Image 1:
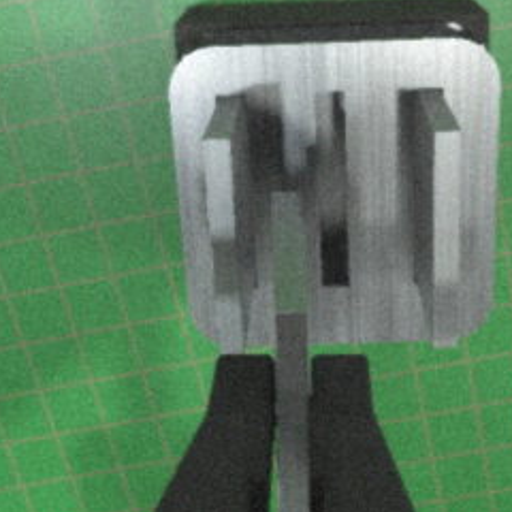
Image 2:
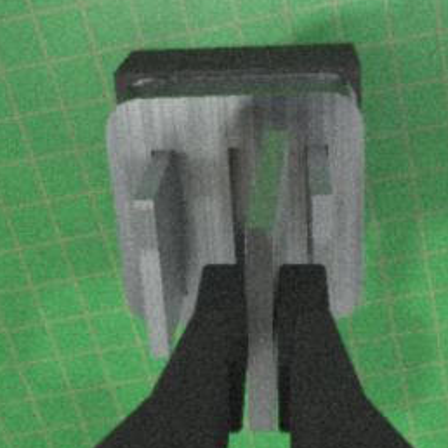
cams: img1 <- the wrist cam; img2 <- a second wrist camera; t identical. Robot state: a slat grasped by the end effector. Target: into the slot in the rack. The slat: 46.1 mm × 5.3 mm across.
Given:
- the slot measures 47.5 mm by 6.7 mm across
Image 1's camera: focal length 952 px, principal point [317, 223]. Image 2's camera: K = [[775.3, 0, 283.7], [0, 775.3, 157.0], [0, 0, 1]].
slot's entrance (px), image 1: [332, 192]
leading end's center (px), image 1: [286, 294]
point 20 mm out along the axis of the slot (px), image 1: [334, 223]
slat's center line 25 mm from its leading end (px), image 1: [288, 351]
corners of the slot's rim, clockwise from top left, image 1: [314, 91], [344, 90], [349, 286], [321, 287]
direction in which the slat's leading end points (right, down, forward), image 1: [-0.05, -0.36, 0.93]
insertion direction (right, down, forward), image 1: [0.00, -0.36, 0.93]
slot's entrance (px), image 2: [243, 222]
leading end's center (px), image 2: [277, 214]
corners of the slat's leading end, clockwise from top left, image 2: [266, 130], [287, 130], [287, 292], [267, 291]
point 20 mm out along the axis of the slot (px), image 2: [240, 255]
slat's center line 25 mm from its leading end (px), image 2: [270, 261]
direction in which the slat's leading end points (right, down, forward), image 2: [0.05, -0.36, 0.93]
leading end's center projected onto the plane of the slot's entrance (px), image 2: [278, 178]
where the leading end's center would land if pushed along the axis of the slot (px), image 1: [289, 250]
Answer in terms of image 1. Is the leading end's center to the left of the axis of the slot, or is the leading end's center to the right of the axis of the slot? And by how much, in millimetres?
9.8 mm left
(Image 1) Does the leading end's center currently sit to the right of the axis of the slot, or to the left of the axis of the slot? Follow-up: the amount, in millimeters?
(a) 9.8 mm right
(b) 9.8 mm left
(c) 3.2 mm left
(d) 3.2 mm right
b
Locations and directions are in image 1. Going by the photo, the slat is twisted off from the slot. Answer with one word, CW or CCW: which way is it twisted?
CW
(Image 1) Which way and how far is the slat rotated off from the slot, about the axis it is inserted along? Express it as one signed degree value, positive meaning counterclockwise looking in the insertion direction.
-2°
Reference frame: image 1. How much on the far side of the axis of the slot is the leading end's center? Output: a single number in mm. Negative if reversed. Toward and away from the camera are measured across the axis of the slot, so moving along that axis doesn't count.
14.4
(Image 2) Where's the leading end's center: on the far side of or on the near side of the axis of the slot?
near side
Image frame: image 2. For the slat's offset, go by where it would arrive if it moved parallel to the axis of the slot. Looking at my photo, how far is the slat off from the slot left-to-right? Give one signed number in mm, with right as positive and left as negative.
+9.0 mm
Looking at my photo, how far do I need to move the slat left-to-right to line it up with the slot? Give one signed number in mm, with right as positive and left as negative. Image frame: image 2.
-9.0 mm
